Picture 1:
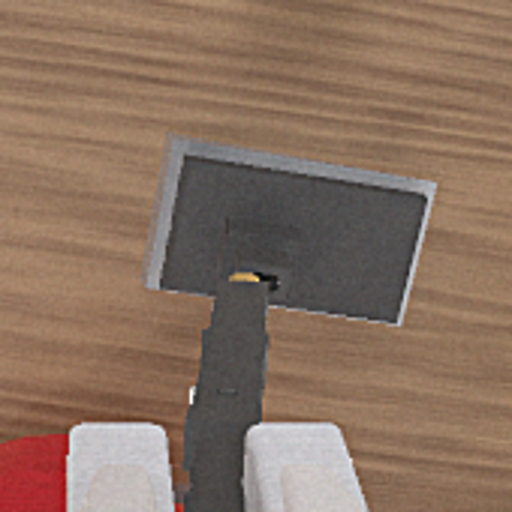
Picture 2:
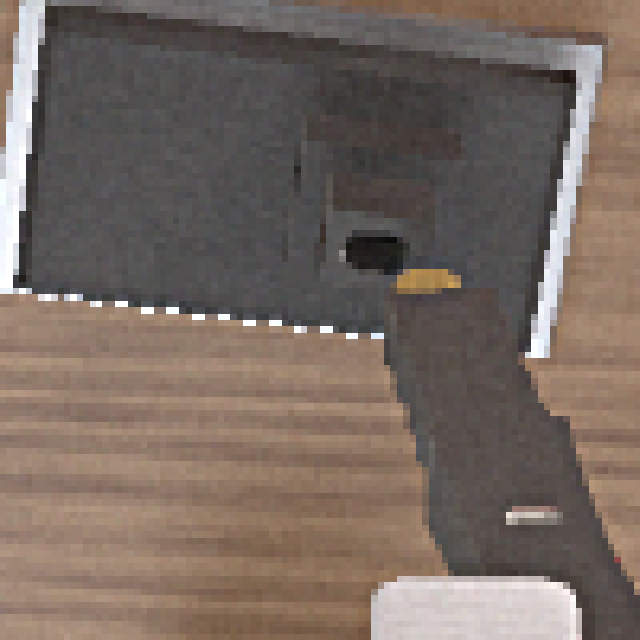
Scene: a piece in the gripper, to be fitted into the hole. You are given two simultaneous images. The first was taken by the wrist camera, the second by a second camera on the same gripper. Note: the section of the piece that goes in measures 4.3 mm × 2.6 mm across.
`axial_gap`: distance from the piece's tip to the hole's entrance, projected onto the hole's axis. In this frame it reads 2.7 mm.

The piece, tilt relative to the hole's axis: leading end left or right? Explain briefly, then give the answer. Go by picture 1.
Leading end at (244, 281)
50 mm back along its center line: (222, 444)
If it were straight, that would be at (277, 456)
The difference has a component of 50.8 px left
At about 9.22 px/mm, that's 50.8 / 9.22 = 5.5 mm
Its back end leans asin(5.5 / 50) = 6° that way, so its leading end points right
Answer: right
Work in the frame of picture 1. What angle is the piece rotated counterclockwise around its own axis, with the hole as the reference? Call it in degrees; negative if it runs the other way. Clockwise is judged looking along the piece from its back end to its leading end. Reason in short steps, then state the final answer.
Across its leading end, its midline runs from (229, 281) to (259, 282)
Matched to the hole, that would run from (229, 279) to (258, 284)
So it's rolled about 8° counterclockwise
Answer: 8
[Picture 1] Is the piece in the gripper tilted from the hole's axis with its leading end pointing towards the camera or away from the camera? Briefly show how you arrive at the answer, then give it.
If it were straight, the piece would be seen about 23° from end-on
It's seen about 21° from end-on
Its back end leans 23 - 21 = 2° towards the camera, so its leading end points away from the camera
Answer: away
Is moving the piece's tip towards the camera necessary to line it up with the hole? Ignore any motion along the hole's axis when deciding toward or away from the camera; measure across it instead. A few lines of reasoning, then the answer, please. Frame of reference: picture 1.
Picture 1: leading end at (244, 281), hole at (264, 282)
Picture 2: leading end at (424, 285), hole at (377, 253)
Let g be the gap along the axis, d the offset away from picture 1's camera, and s the offset to the right in picture 1
s ≈ -2.7 mm
In picture 1 it looks -0.7 mm out along the axis: 0.39 g + 0.92 d + 0.02 s = -0.7
In picture 2 it looks 2.3 mm out along the axis: 0.39 g - 0.91 d + 0.16 s = 2.3
Solving: g = 2.7 mm, d = -1.8 mm
Answer: no
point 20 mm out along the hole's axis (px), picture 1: (277, 340)
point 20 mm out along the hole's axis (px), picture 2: (385, 381)
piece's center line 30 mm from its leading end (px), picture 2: (508, 504)
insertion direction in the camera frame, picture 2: [-0.10, -0.36, 0.93]
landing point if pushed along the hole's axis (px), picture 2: (423, 269)
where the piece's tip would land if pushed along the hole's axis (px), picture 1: (243, 274)
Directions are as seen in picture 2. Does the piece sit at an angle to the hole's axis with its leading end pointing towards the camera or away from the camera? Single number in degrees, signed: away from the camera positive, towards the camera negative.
-2
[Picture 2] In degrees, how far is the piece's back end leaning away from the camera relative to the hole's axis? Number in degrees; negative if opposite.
2
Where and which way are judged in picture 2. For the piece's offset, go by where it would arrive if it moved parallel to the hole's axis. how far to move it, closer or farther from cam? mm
closer, 1.5 mm
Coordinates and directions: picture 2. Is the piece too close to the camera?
No.
